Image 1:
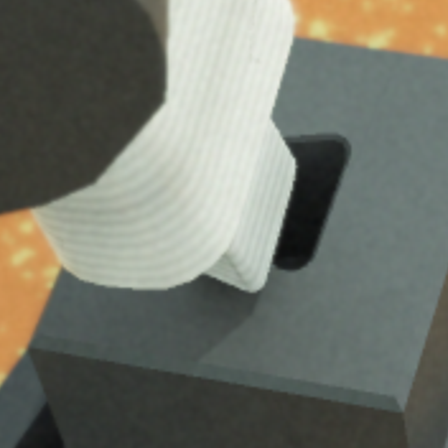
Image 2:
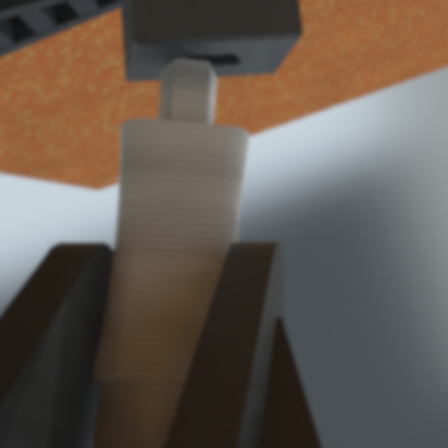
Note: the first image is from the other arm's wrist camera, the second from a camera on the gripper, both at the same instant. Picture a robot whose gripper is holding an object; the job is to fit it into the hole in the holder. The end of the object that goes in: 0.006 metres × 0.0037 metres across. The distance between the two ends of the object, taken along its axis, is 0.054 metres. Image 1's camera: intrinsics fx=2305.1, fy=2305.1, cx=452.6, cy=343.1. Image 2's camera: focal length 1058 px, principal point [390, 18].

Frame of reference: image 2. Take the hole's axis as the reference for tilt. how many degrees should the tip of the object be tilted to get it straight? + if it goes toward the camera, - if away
+9°
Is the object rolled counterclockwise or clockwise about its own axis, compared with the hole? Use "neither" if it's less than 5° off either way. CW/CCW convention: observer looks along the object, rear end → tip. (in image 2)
neither
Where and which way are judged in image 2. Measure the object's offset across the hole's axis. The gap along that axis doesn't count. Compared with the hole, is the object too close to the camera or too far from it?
Too close
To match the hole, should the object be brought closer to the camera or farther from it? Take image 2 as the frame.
Farther
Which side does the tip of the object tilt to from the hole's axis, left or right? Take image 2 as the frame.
right
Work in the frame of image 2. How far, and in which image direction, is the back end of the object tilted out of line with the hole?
8° to the left
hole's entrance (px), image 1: [275, 195]
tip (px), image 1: [240, 228]
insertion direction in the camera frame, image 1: [0.07, 0.57, 0.82]
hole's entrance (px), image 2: [211, 60]
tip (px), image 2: [191, 65]
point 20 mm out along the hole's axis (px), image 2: [227, 246]
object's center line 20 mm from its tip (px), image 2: [175, 250]
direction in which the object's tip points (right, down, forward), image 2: [-0.01, -0.90, 0.44]
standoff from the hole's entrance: 0.6 mm
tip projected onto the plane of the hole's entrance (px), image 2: [190, 60]
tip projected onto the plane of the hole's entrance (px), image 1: [242, 238]
